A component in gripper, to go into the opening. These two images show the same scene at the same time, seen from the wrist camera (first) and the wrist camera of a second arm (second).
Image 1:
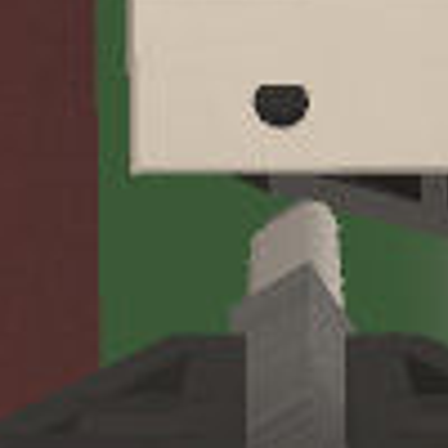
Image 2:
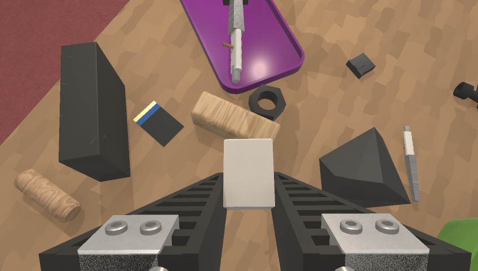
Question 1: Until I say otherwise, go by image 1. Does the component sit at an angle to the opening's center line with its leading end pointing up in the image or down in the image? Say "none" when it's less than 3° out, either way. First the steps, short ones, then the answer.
Leading end at (293, 220)
50 mm back along its center line: (295, 412)
If it were straight, that would be at (295, 412)
The difference has a component of 0.0 px down in the image
At about 14.77 px/mm, that's 0.0 / 14.77 = 0.0 mm
Its tail end leans asin(0.0 / 50) = 0° that way
So: none

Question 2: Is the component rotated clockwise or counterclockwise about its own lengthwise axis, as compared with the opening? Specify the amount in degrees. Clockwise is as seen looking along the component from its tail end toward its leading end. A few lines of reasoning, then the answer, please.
Across its leading end, its midline runs from (271, 233) to (315, 206)
Matched to the opening, that would run from (267, 220) to (319, 219)
So it's rolled about 32° counterclockwise
So: counterclockwise, 32°

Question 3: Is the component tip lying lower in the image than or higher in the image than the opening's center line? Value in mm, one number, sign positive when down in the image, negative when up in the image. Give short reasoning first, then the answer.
Leading end at (293, 220), opening at (281, 102)
Gap along the axis ≈ 36.8 mm
Pushed straight in, it lands at (292, 130)
Its miss has a component of 28.3 px down in the image
Scale that way ≈ 9.58 px/mm
Offset = 28.3 / 9.58 = 3.0 mm
So: 3.0
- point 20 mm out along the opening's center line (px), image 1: (280, 144)
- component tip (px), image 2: (236, 81)
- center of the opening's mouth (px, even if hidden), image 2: (242, 149)
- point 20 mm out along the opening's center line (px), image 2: (242, 112)
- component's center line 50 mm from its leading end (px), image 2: (236, 3)
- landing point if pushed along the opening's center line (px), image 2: (236, 149)
